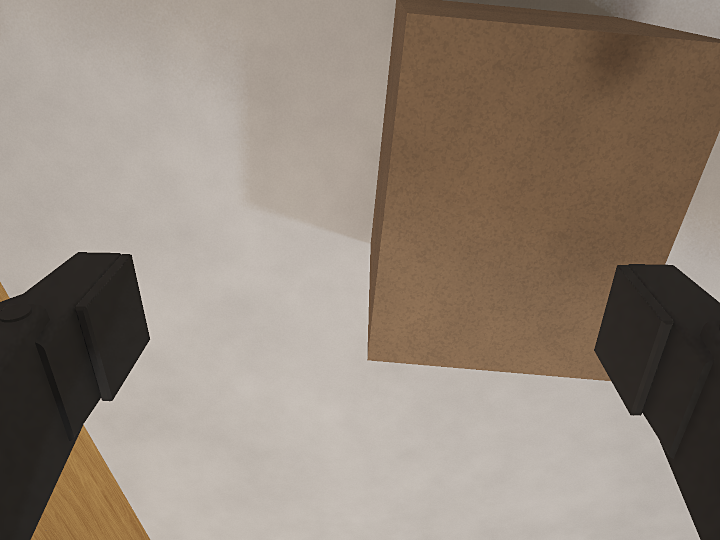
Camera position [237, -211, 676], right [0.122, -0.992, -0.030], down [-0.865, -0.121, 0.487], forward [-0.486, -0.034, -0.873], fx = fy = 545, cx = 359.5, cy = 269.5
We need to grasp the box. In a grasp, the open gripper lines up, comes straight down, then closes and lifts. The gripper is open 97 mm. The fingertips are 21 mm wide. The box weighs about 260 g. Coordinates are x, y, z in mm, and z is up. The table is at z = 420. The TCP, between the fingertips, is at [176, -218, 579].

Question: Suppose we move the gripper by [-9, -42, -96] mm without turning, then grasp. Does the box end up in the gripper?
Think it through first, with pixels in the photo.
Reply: Open fingertips: [352, 196] and [612, 201]
Their height above the table: 63 mm
Way in: a finger hits the box at [661, 211].
Answer: No.

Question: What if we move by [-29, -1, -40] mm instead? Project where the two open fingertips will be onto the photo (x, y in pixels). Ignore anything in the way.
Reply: [204, 307] and [527, 315]

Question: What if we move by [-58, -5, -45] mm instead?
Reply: [220, 373] and [510, 381]

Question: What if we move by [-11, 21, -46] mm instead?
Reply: [134, 238] and [464, 245]

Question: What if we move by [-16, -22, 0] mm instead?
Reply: [246, 369] and [677, 380]

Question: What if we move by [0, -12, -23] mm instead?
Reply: [226, 255] and [619, 263]

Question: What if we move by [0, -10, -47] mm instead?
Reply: [240, 215] and [579, 222]

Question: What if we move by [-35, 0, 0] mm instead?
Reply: [152, 418] and [554, 429]
